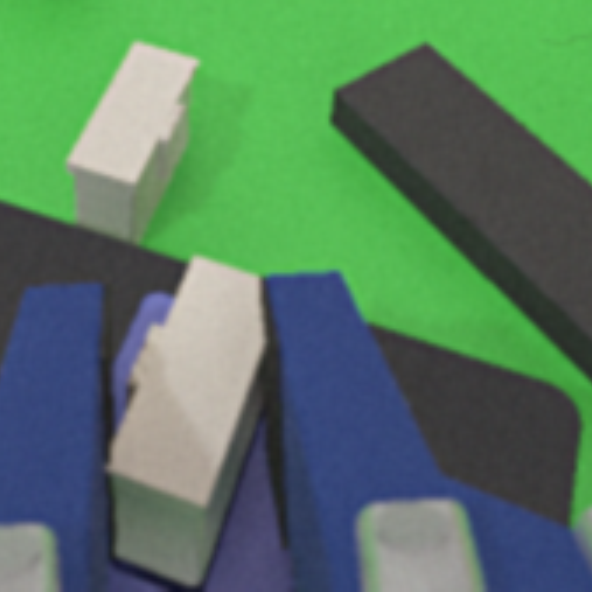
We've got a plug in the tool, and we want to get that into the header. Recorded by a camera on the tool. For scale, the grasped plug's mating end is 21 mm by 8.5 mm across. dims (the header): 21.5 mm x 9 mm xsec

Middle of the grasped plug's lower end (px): x=193, y=464
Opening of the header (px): x=193, y=474
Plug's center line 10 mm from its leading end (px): x=197, y=402
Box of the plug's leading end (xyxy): [109, 356, 269, 590]
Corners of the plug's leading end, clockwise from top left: x=189, y=356, x=269, y=385, x=198, y=590, x=109, y=554
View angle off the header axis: 30.2°
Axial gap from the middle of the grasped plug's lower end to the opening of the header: 0.3 mm
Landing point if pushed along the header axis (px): x=193, y=466
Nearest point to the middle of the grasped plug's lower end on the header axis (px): x=193, y=472
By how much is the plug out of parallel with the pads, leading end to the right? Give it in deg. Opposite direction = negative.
-2.9
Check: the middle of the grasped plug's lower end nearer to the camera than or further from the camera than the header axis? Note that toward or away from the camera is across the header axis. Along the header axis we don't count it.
Further
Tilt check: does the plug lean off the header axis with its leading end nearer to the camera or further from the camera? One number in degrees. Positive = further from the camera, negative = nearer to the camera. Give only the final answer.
0.0
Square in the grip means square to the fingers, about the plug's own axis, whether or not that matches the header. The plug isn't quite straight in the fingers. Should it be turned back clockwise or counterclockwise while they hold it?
It should be turned back counterclockwise, 23.2 degrees.
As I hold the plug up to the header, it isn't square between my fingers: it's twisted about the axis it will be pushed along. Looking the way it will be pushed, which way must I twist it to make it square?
Counterclockwise
